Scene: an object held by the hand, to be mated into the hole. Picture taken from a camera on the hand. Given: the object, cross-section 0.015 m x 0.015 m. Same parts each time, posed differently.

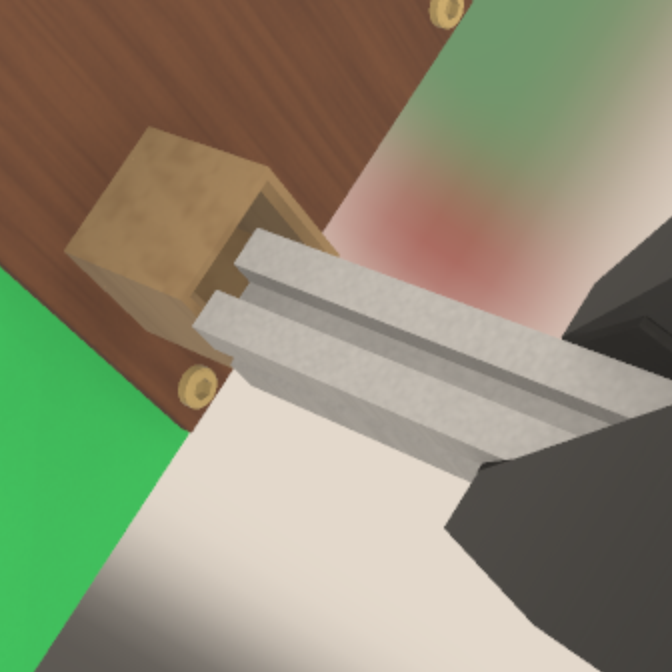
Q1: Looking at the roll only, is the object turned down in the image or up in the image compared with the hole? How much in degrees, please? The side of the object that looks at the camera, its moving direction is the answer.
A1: 0°
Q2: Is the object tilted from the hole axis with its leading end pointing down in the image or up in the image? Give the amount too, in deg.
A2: 0°
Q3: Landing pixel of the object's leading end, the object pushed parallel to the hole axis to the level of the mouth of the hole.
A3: (245, 304)
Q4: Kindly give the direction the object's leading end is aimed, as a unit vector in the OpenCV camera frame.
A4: [-0.76, -0.36, 0.55]
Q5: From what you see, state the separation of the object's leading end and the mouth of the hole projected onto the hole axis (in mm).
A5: 1.6 mm

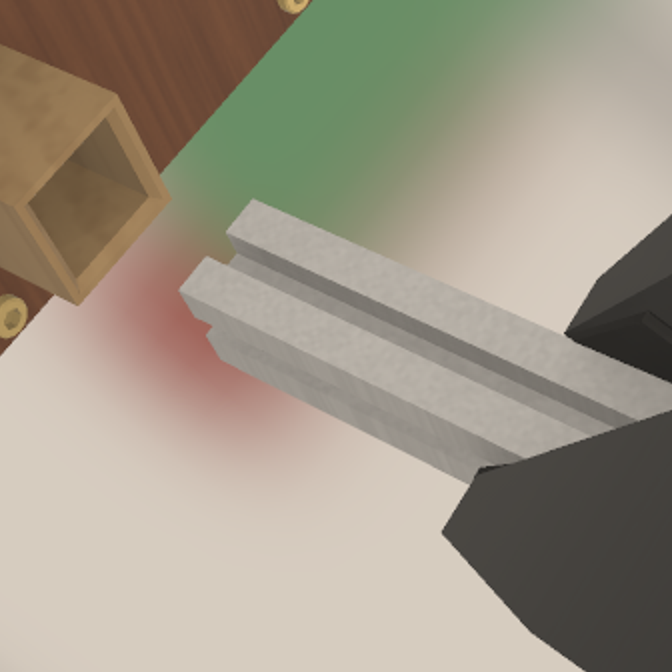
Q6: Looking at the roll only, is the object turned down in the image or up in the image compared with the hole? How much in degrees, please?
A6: down, 2°
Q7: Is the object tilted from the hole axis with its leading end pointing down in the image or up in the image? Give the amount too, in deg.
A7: 0°
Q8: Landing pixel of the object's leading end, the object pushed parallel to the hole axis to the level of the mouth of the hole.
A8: (98, 215)
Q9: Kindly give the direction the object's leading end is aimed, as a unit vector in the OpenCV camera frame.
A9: [-0.79, -0.42, 0.44]
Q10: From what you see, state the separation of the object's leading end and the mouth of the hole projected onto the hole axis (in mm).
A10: 24.3 mm

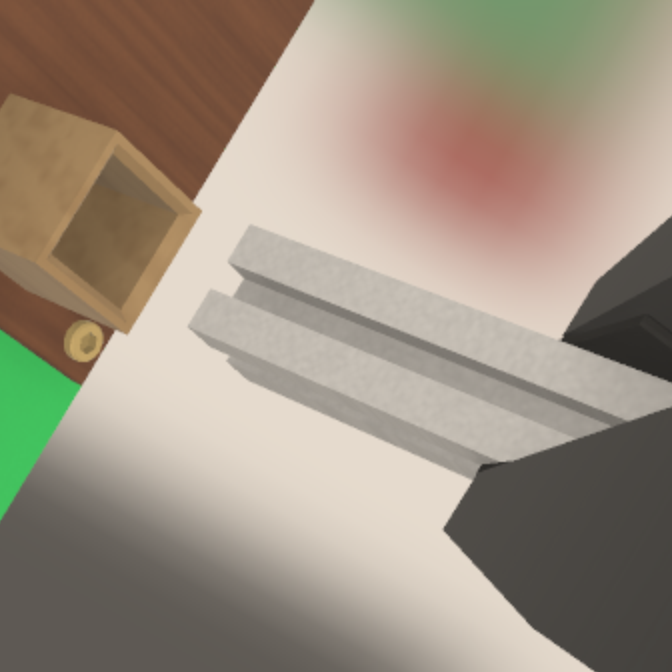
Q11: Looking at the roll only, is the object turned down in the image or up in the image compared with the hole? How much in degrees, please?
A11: up, 1°
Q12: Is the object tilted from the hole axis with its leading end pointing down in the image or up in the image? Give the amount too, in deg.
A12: 0°
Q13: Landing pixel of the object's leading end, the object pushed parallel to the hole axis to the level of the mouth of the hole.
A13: (125, 254)
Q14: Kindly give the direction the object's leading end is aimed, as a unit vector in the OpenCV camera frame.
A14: [-0.77, -0.37, 0.53]
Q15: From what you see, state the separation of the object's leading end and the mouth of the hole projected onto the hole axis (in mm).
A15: 23.7 mm

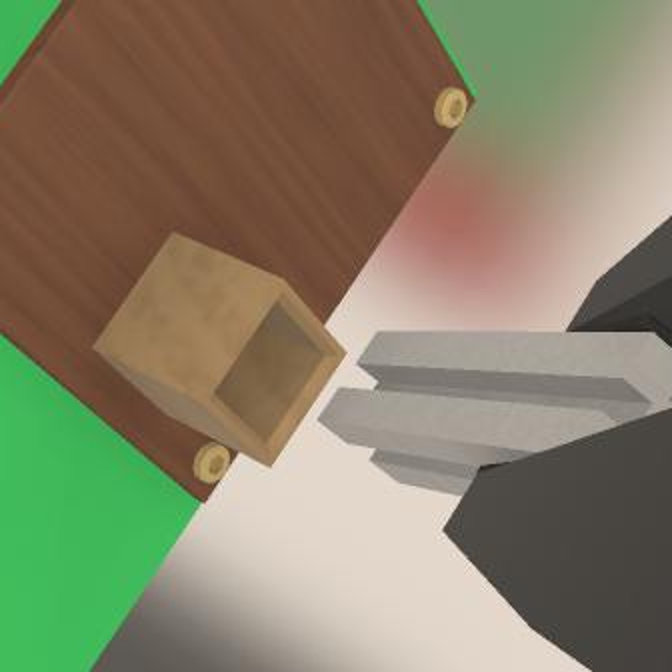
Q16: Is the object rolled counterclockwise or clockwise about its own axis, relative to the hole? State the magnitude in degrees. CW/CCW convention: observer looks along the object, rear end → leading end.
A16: 0°
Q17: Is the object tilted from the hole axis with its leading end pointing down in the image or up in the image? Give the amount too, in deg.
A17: down, 7°
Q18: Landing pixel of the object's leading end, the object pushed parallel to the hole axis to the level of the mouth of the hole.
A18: (312, 372)
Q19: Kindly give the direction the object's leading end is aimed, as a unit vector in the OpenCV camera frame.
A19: [-0.40, -0.11, 0.91]
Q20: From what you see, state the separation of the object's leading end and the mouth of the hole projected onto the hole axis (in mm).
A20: 14.5 mm

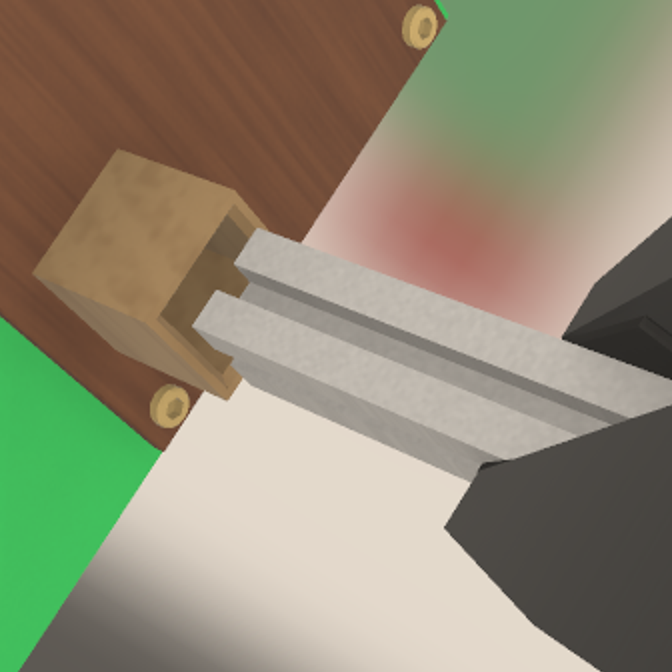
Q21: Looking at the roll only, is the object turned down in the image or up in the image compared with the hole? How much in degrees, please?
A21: 0°
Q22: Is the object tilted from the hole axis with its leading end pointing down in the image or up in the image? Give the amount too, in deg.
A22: 0°
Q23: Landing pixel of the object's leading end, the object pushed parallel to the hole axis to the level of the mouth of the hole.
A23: (230, 298)
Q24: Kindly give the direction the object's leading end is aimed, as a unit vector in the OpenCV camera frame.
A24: [-0.76, -0.36, 0.55]
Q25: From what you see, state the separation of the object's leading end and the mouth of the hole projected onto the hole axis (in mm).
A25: 4.3 mm

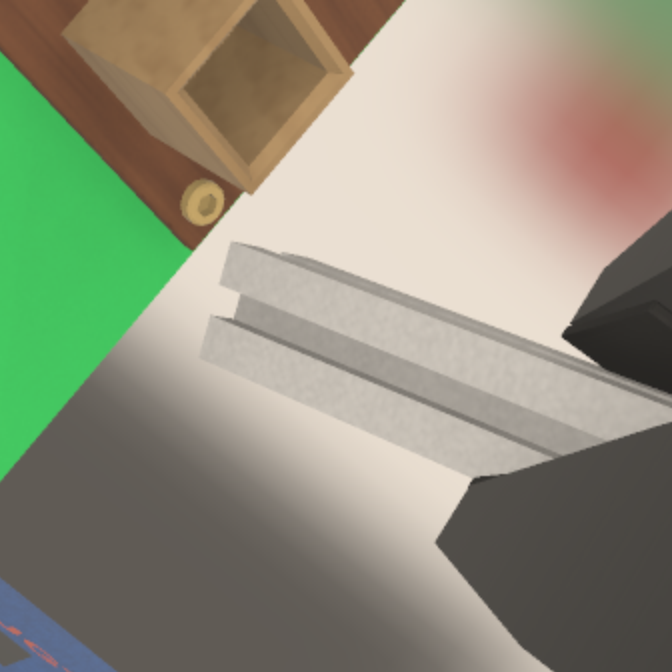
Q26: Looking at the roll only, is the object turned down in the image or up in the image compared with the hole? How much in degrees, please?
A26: down, 26°
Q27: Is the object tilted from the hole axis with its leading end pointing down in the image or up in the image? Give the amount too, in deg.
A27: down, 9°
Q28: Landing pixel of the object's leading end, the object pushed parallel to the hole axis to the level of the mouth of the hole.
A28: (238, 295)
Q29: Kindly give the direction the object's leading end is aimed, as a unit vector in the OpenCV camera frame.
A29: [-0.76, -0.36, 0.55]
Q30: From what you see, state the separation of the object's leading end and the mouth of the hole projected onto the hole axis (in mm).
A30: 3.7 mm

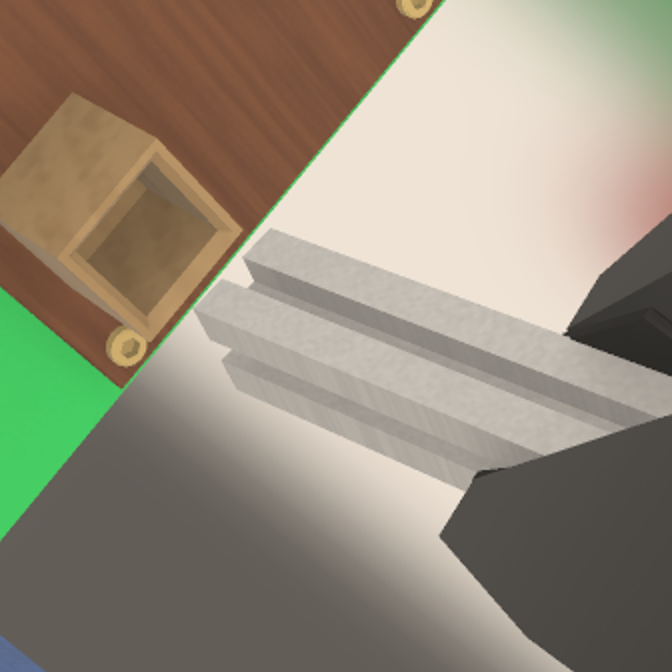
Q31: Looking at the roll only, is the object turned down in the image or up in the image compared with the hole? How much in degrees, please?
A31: up, 13°
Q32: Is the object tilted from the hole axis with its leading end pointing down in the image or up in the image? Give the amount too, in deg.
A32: down, 7°
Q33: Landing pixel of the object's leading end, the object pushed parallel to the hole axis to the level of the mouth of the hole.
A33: (168, 256)
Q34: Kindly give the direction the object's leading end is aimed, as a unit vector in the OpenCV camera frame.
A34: [-0.76, -0.36, 0.55]
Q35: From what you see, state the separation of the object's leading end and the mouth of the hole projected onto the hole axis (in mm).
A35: 20.5 mm

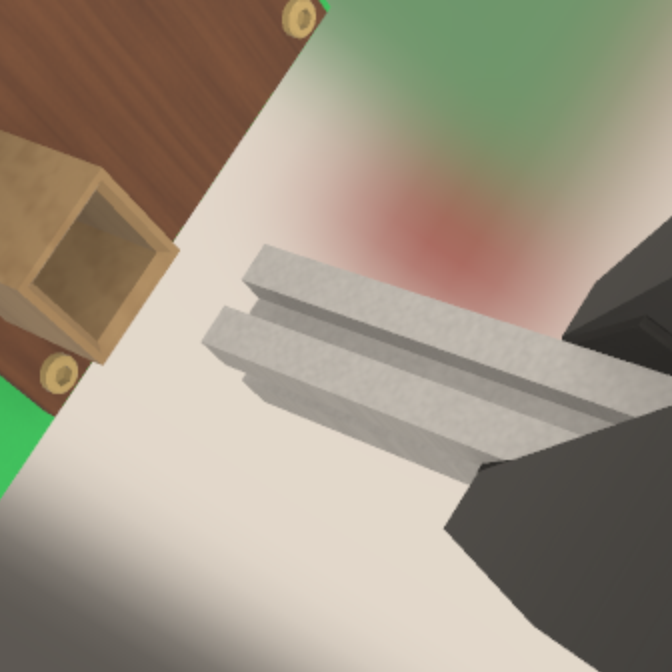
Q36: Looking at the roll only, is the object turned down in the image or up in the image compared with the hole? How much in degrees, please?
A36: 0°
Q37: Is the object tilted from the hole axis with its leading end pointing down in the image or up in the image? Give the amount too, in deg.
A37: down, 2°
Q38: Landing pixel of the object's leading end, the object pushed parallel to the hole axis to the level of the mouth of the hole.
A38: (110, 261)
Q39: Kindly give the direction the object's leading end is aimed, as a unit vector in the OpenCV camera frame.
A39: [-0.73, -0.32, 0.60]
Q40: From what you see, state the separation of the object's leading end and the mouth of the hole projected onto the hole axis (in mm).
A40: 30.3 mm
